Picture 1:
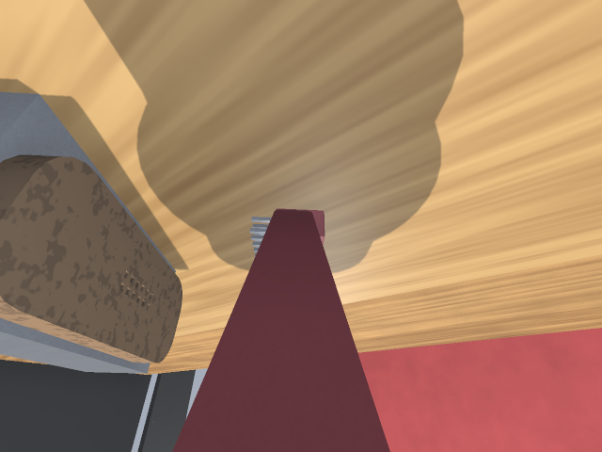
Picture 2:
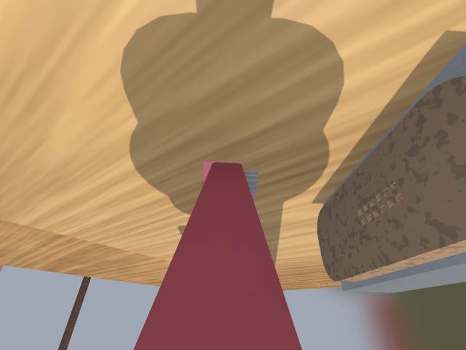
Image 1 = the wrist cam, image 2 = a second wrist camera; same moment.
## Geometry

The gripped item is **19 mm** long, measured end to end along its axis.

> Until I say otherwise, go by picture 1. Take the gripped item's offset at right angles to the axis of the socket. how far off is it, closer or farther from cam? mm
closer, 7 mm

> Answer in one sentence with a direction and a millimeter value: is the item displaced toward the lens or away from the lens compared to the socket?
It is displaced 7 mm toward the lens.

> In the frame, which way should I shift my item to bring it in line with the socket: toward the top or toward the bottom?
bottom

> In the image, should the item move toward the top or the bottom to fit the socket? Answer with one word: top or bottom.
bottom
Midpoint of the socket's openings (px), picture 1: (138, 292)
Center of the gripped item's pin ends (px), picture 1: (254, 241)
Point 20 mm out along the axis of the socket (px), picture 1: (205, 294)
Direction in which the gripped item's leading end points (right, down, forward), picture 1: [-1.00, -0.04, -0.03]
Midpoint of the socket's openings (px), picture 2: (377, 206)
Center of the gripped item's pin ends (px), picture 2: (255, 189)
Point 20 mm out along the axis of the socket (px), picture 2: (311, 203)
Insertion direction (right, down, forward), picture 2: [1.00, 0.04, 0.03]
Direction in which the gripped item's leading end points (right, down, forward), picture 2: [1.00, 0.04, 0.03]
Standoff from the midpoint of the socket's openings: 34 mm
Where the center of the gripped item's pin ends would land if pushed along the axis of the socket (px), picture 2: (346, 193)
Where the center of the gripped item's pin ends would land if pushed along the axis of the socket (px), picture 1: (131, 236)
